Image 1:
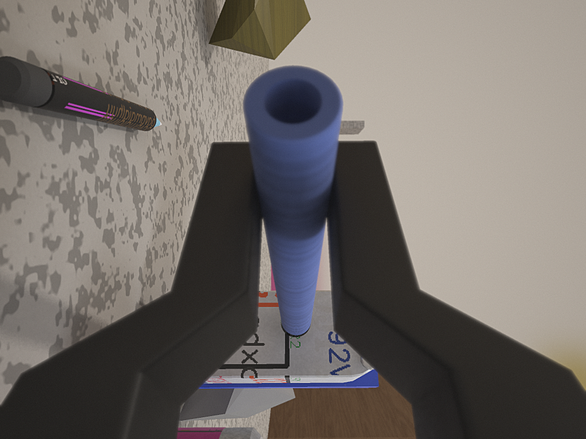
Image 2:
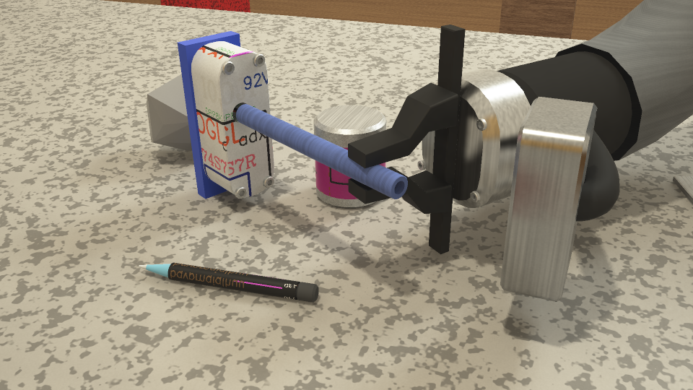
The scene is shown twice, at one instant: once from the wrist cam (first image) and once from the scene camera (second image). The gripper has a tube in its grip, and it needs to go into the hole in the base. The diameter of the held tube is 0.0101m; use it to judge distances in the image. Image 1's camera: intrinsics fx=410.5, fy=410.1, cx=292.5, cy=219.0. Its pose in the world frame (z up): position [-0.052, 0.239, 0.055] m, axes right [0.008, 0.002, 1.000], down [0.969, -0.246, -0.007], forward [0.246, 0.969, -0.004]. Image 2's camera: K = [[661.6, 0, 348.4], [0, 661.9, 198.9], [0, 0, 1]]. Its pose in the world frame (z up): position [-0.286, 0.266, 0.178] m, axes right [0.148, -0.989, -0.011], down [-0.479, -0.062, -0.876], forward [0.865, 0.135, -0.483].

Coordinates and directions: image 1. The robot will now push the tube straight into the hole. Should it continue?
Yes. It's lined up and straight, so slide it straight in.
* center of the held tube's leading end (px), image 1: (296, 320)
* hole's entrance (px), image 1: (295, 321)
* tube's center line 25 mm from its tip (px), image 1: (296, 302)
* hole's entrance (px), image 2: (241, 112)
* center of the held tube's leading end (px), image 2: (244, 113)
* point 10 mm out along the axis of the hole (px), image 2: (252, 118)
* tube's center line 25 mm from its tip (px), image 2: (274, 128)
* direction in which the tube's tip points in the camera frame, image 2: [-0.67, -0.35, 0.65]
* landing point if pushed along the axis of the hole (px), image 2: (241, 112)
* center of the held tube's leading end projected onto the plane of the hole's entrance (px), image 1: (296, 321)
